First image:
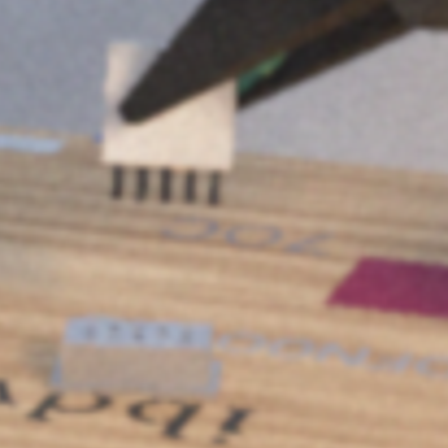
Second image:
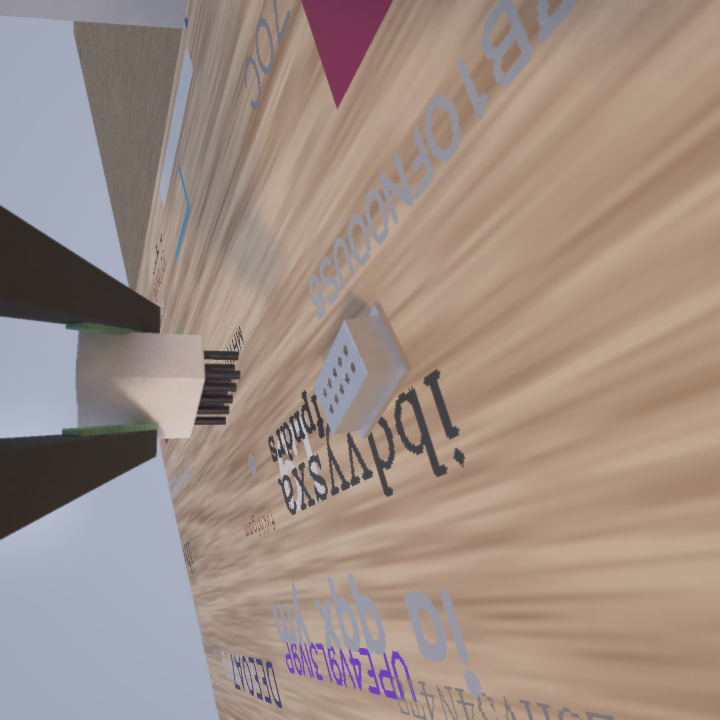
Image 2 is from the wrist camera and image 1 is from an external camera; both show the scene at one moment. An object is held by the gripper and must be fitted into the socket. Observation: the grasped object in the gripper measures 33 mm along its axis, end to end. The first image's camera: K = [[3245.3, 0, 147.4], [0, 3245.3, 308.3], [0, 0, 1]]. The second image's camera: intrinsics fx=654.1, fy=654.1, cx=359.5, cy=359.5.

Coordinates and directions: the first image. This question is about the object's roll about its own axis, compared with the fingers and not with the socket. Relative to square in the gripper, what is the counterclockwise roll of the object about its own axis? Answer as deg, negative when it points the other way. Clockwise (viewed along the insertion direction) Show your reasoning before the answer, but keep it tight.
Across its leading end, its midline runs from (112, 199) to (218, 205)
Square in the fingers, that would run from (121, 197) to (209, 207)
So it's rolled about 32° counterclockwise
Final answer: 32

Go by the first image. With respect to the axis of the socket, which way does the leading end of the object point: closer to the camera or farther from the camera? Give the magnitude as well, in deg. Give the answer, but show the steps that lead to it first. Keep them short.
If it were straight, the object would be seen about 74° from end-on
It's seen about 85° from end-on
Its tail end leans 85 - 74 = 11° farther from the camera, so its leading end points closer to the camera
Final answer: 11 deg closer
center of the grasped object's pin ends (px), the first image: (165, 202)
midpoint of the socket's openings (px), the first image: (138, 332)
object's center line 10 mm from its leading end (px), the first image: (168, 154)
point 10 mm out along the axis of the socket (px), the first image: (139, 287)
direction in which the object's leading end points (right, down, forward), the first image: [-0.06, 0.99, 0.11]
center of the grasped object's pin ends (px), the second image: (231, 389)
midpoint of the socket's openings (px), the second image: (337, 380)
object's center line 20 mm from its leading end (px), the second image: (141, 388)
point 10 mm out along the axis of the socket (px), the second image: (301, 387)
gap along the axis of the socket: 28.9 mm
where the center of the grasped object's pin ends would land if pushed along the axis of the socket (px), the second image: (342, 369)
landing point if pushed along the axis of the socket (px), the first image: (161, 333)

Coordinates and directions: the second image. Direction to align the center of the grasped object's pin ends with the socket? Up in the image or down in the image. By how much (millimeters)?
2.5 mm down

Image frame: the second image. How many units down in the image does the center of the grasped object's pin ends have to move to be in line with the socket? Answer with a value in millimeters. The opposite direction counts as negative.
2.5
